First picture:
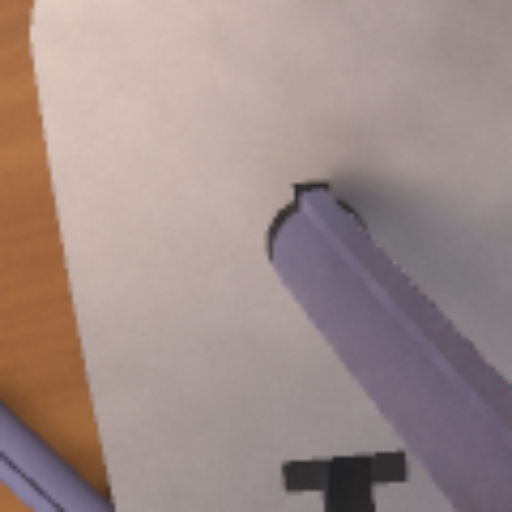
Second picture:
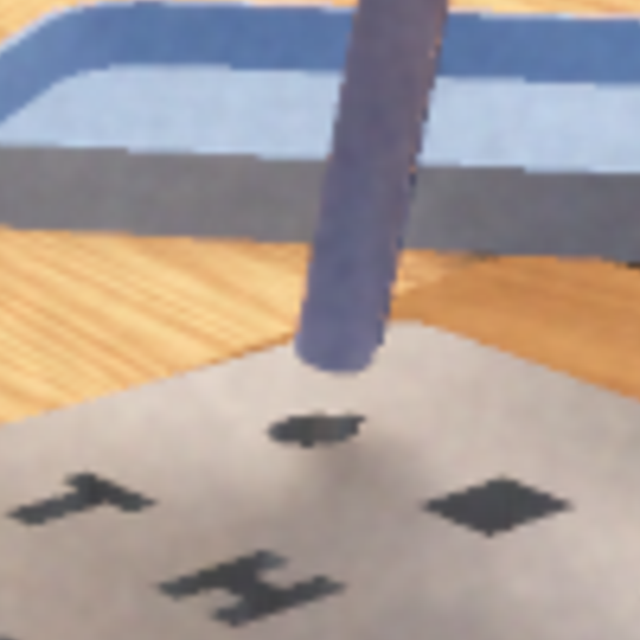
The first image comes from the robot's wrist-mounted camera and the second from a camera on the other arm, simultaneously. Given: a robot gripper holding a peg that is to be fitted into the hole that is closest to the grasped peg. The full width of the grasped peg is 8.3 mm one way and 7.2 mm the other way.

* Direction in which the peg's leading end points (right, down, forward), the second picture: [-0.21, 0.85, 0.49]
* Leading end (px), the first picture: (318, 250)
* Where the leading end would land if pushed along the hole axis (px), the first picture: (317, 213)
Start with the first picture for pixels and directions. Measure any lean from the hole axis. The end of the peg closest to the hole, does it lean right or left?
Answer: It leans left.
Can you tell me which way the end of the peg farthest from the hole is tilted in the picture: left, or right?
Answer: Right
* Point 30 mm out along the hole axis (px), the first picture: (320, 443)
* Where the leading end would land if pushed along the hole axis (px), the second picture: (337, 423)
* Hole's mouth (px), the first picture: (317, 243)
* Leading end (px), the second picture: (334, 351)
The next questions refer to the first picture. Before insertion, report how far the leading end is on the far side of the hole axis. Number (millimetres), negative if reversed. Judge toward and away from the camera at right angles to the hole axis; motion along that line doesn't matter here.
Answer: -3
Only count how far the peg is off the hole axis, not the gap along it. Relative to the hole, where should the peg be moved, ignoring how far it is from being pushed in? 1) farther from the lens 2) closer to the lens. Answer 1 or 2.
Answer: 1
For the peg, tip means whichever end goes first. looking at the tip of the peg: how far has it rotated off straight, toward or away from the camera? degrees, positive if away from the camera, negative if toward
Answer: +2°
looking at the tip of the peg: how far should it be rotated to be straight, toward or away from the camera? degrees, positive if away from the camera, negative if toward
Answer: -2°
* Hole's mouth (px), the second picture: (312, 430)
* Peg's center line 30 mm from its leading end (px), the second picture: (390, 52)
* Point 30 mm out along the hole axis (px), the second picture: (298, 99)
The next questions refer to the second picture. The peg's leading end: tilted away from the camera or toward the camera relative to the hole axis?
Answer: Away
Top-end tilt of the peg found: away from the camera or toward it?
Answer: The top end is tilted 14° toward the camera.
